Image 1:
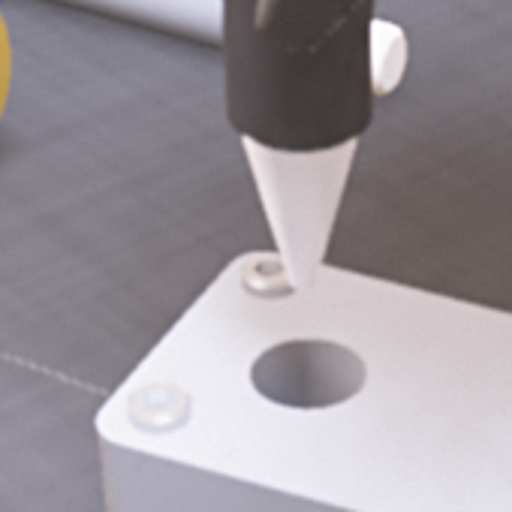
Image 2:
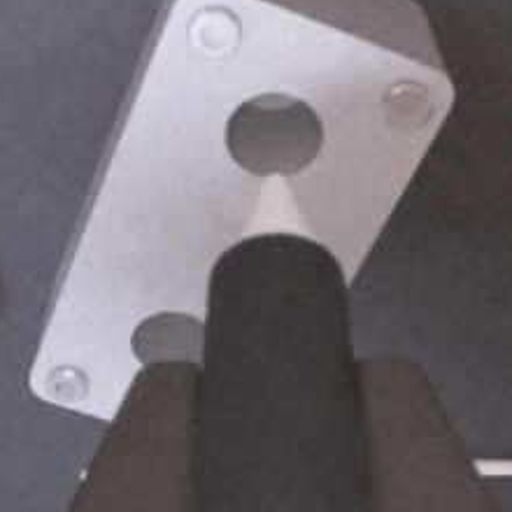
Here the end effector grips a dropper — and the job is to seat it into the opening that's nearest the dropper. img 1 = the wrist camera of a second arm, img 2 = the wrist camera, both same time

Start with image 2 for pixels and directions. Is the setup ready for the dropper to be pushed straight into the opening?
Yes. It's lined up and straight, so slide it straight in.
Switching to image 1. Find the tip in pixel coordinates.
(302, 283)
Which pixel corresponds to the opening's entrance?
(308, 373)
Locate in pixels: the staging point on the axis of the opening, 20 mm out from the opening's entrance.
(305, 214)
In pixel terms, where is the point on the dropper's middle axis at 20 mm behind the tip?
(299, 113)
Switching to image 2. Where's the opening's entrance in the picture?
(273, 136)
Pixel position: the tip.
(275, 182)
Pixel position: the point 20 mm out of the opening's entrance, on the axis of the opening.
(276, 225)
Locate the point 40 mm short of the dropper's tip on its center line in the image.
(279, 431)
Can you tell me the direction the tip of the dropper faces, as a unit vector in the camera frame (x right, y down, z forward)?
[-0.01, -0.53, 0.85]
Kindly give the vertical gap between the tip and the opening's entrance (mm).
11.6 mm
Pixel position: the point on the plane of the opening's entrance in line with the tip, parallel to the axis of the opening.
(273, 133)
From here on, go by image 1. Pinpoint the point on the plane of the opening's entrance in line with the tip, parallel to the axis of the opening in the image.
(304, 373)
